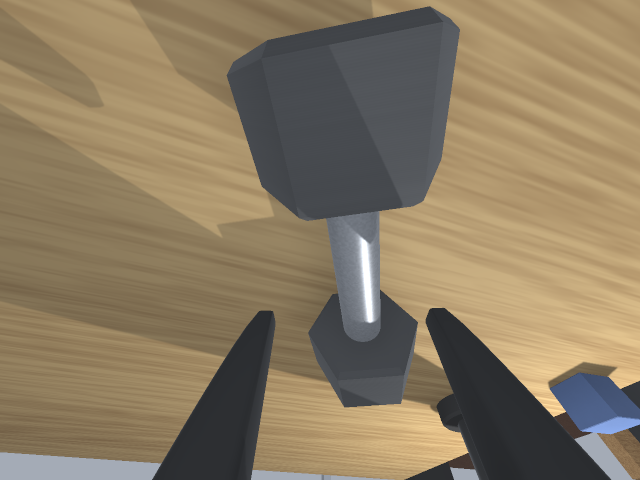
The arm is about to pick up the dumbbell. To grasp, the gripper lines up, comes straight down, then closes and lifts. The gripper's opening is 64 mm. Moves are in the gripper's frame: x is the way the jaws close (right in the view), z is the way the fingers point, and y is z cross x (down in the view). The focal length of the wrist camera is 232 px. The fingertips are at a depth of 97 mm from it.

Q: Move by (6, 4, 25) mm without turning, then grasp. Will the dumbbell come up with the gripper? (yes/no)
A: no

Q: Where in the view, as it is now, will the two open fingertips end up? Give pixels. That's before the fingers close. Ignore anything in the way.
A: (295, 281) and (418, 279)

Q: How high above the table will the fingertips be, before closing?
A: 38 mm

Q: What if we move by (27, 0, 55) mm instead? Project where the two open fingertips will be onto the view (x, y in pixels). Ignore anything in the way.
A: (332, 240) and (437, 238)
